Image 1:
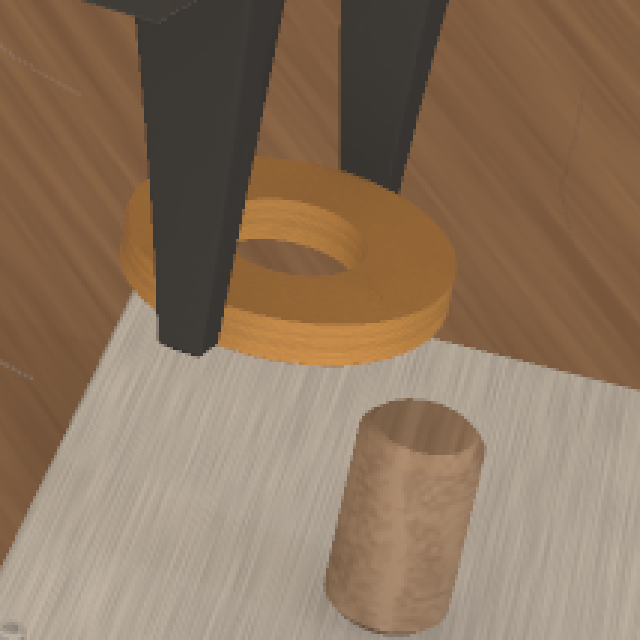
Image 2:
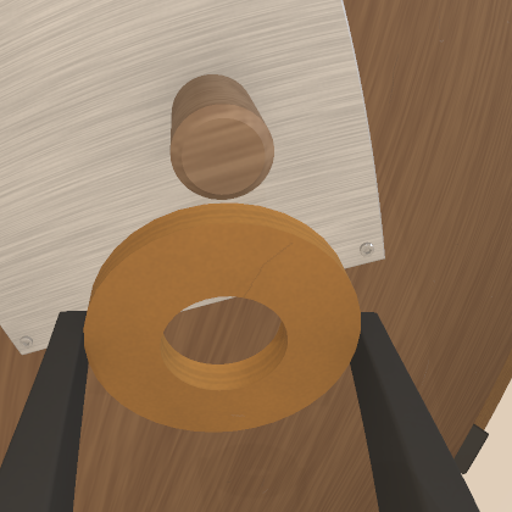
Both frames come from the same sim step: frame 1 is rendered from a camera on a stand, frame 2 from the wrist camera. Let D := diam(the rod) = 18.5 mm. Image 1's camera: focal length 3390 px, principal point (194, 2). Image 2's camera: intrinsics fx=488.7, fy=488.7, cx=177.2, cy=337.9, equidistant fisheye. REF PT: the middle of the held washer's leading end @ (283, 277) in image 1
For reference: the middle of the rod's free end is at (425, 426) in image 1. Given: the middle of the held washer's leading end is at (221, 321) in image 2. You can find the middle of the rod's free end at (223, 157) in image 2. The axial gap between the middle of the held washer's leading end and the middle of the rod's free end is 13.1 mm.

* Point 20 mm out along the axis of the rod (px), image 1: (452, 306)
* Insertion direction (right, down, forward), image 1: [-0.17, 0.89, 0.42]
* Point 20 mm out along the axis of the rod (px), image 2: (235, 208)
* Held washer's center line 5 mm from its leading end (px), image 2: (223, 340)
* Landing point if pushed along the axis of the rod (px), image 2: (217, 280)
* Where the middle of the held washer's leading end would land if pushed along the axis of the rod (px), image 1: (267, 354)
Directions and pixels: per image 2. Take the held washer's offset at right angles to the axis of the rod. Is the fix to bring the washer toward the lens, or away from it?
Toward the lens, 26 mm.
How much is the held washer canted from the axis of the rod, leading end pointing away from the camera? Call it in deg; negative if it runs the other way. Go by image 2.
0
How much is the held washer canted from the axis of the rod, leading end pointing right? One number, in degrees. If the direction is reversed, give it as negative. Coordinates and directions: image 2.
0
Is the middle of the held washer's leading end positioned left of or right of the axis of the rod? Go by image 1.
Left
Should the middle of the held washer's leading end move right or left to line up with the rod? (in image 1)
Right
